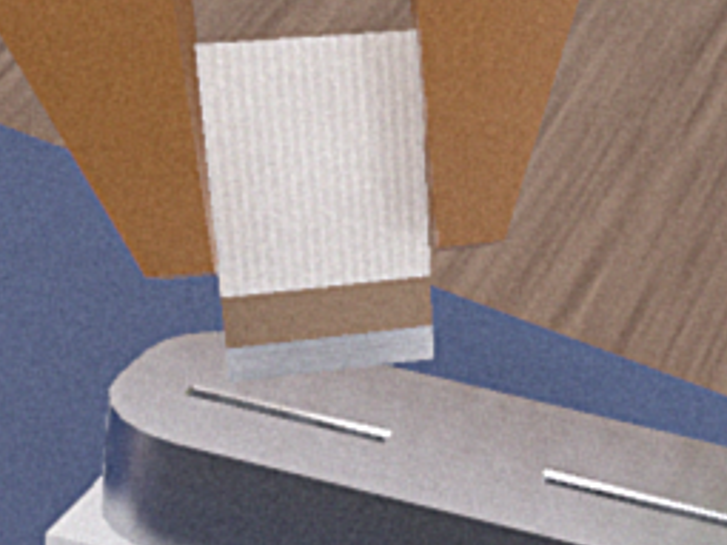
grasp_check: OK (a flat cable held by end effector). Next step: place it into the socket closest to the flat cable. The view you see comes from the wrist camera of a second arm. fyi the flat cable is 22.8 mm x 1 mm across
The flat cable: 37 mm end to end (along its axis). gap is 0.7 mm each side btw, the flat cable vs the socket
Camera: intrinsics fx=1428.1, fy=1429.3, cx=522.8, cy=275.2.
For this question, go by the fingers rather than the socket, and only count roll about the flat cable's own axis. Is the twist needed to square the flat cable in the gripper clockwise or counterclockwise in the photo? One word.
clockwise

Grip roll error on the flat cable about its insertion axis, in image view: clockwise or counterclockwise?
counterclockwise

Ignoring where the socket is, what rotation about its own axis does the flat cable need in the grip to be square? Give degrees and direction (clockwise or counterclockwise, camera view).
7° clockwise

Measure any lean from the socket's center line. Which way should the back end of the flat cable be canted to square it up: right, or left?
It should be canted right.

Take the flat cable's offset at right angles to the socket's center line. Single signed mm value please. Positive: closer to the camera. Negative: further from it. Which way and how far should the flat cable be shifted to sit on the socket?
-6.2

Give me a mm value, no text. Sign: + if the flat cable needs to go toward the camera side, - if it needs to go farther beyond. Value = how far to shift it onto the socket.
-6.2

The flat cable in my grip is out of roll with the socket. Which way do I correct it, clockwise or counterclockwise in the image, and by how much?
Clockwise, by 24°.

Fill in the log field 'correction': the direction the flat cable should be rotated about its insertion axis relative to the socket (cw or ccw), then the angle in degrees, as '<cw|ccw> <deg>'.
cw 24

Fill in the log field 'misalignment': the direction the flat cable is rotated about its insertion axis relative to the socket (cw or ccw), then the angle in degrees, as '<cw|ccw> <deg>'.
ccw 24

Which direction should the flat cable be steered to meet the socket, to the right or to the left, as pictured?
It should be steered to the left.

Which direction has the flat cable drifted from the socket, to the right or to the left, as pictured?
It has drifted to the right.

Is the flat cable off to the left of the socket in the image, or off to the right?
It's off to the right.
